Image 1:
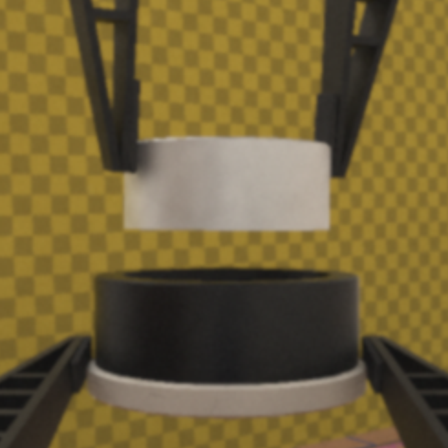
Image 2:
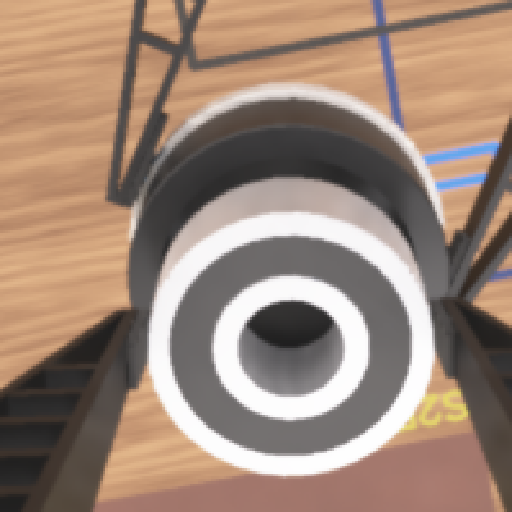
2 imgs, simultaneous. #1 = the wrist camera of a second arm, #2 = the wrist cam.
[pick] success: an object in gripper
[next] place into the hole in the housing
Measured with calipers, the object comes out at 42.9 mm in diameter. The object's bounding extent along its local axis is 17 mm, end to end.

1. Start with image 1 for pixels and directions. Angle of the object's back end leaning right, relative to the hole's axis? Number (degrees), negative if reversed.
0
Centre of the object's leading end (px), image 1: [226, 228]
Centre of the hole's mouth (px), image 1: [226, 274]
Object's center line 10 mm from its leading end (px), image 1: [226, 181]
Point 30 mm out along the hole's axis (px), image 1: [226, 131]
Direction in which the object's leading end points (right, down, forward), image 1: [-0.01, 1.00, 0.02]
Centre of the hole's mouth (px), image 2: [289, 280]
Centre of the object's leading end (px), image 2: [289, 302]
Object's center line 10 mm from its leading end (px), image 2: [290, 328]
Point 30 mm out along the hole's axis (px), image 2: [291, 359]
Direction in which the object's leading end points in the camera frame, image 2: [-0.02, -0.28, 0.96]
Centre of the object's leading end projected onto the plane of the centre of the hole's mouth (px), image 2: [289, 280]
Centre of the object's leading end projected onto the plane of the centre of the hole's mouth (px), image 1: [226, 274]
